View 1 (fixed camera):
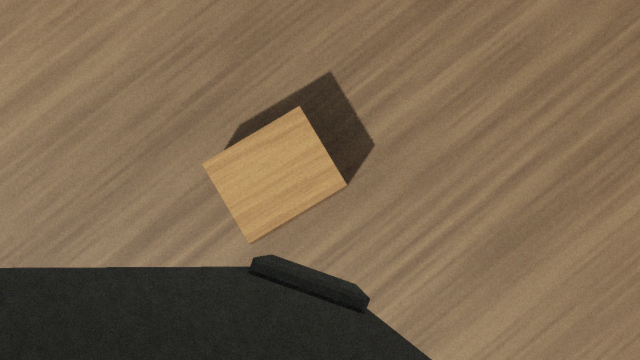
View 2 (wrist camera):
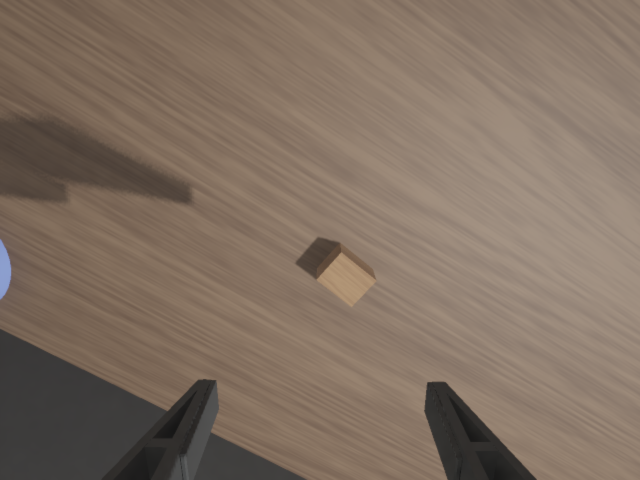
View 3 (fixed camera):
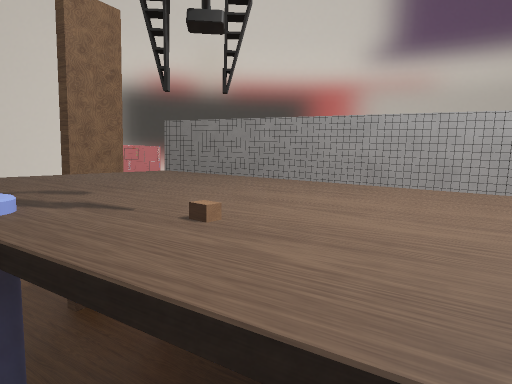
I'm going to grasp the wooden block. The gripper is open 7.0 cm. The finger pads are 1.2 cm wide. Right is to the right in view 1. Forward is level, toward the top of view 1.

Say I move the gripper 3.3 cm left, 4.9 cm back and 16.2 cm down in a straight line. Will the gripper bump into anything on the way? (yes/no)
yes
